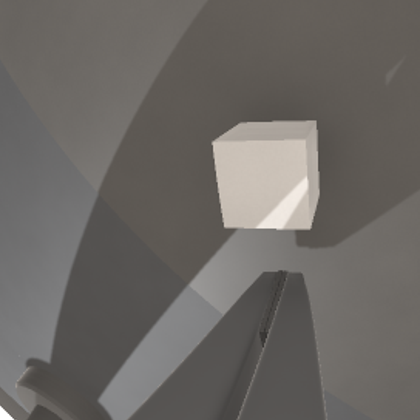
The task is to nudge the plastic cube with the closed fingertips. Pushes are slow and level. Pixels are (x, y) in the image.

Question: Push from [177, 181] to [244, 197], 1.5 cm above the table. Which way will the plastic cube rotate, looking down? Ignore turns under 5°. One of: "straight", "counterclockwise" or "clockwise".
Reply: counterclockwise
